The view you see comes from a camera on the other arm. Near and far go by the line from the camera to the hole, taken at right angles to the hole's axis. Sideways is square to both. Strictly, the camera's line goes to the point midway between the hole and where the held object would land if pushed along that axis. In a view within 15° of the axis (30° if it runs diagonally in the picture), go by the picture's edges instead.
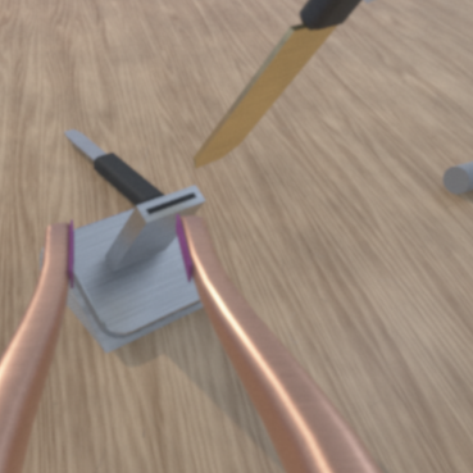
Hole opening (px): [171, 203]
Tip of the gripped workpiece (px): [207, 162]
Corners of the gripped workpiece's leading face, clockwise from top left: [194, 166], [219, 156], [221, 158], [195, 168]
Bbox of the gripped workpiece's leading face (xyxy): [194, 156, 221, 168]
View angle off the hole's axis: 40°
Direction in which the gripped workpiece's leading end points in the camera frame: [-0.30, 0.49, 0.82]
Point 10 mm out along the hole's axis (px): [181, 190]
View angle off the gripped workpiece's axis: 47°

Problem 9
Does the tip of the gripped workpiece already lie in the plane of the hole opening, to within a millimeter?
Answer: No
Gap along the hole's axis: 16.5 mm
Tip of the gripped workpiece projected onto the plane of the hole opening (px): [191, 185]
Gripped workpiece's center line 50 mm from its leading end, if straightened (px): [272, 75]

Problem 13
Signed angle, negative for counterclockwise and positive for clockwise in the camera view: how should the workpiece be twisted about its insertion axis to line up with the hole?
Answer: 3°

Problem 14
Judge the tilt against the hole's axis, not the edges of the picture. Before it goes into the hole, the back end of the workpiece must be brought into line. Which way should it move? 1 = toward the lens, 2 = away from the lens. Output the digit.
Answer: 1

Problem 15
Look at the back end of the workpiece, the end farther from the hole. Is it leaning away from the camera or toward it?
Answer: Away

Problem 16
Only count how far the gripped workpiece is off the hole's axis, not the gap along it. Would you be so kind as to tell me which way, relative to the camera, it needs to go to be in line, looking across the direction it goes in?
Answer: Toward the camera

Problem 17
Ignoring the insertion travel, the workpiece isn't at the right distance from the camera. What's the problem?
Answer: It's too far from the camera.

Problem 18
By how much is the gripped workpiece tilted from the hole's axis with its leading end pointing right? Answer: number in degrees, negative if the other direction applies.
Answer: -1

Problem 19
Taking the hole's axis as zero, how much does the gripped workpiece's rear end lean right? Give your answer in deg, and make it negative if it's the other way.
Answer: +1
